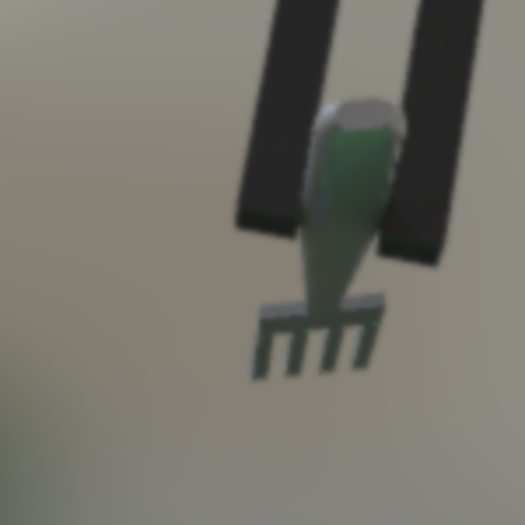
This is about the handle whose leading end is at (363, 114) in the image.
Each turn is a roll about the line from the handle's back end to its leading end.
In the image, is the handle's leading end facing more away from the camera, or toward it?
toward
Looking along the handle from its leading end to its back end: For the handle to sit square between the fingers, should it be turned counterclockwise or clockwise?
clockwise
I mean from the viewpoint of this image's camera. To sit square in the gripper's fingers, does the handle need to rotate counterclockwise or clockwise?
clockwise
